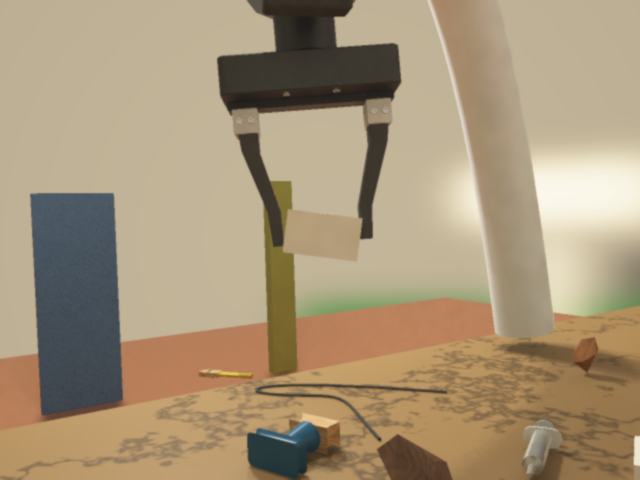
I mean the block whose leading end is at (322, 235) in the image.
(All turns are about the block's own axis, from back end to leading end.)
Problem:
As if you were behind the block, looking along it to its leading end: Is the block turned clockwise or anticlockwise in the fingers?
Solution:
Anticlockwise
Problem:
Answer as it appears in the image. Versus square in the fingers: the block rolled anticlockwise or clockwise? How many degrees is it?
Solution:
Clockwise, 12 deg
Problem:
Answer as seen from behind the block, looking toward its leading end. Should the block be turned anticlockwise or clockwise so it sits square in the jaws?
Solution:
Clockwise
